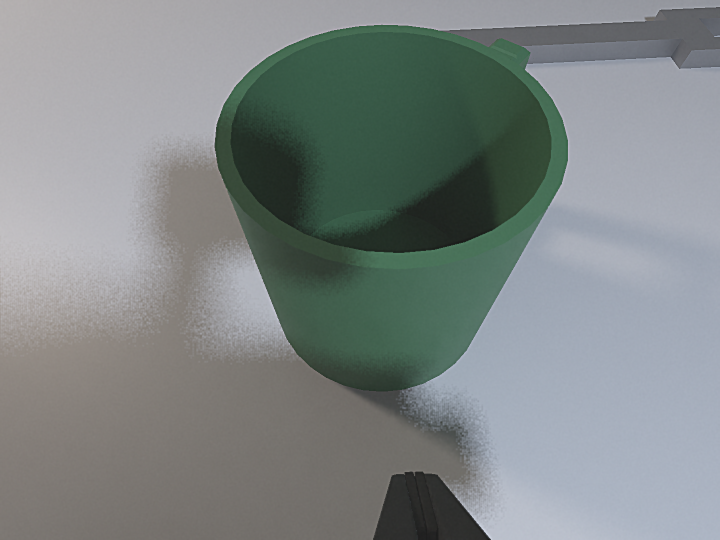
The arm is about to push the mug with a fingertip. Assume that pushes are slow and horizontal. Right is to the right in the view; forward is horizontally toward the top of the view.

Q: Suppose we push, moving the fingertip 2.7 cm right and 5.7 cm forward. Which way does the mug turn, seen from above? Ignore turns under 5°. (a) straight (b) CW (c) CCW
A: c

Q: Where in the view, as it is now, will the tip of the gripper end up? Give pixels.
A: [492, 269]

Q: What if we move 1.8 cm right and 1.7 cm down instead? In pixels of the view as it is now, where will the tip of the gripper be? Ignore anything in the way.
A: [476, 491]

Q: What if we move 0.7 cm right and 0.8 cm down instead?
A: [440, 491]

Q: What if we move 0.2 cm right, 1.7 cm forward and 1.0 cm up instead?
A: [421, 397]

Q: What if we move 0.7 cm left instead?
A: [383, 486]

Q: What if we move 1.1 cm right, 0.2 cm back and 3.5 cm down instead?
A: [439, 505]

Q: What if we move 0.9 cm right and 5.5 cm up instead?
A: [537, 441]
